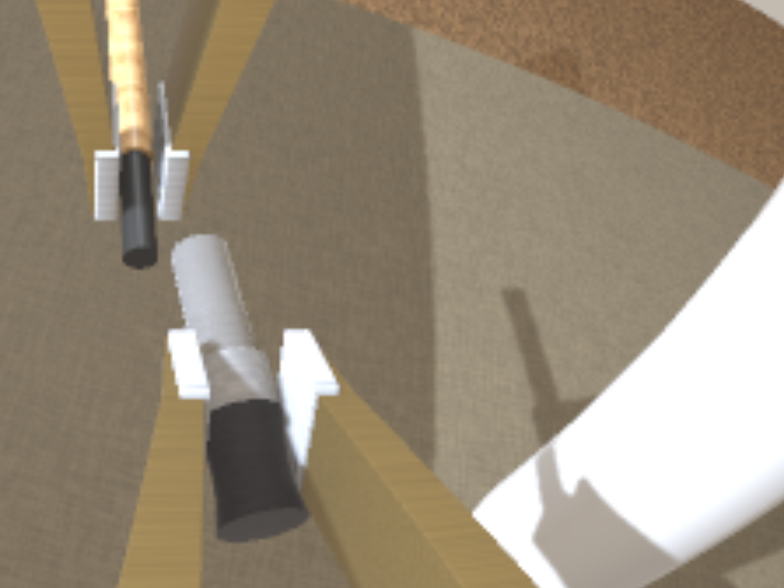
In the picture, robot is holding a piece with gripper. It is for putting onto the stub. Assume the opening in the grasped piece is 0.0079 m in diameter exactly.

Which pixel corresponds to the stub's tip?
(140, 258)

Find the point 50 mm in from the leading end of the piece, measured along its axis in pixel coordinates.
(253, 483)

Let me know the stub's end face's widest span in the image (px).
36 px

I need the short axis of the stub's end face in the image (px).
22 px

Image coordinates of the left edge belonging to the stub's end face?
(122, 259)

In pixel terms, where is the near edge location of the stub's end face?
(138, 247)

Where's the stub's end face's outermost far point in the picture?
(141, 268)

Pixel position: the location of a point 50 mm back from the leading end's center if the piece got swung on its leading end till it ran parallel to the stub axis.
(222, 486)

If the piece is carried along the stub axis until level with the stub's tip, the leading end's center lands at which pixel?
(198, 246)

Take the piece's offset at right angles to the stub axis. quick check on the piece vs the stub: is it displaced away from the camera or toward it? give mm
toward the camera, 2.0 mm

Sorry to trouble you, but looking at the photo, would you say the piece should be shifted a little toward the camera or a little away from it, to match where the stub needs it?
away

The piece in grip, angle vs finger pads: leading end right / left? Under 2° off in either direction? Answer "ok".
left

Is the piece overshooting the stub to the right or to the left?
right

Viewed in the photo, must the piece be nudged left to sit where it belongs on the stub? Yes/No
Yes
